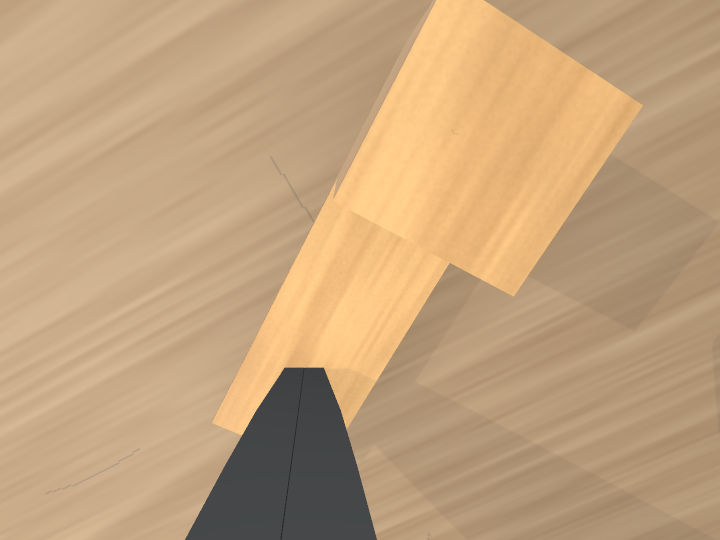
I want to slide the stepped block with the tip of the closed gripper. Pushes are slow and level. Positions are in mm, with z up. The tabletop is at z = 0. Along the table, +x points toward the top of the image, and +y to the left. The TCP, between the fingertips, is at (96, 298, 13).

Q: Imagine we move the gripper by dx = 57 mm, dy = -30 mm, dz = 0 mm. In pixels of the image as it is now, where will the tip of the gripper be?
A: (431, 156)

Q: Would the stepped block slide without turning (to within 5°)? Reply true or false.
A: true

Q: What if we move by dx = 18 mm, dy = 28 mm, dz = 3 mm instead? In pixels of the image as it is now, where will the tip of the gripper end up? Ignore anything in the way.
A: (183, 324)

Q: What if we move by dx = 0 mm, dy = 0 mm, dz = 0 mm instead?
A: (306, 384)

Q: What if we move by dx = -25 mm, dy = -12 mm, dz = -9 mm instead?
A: (354, 441)
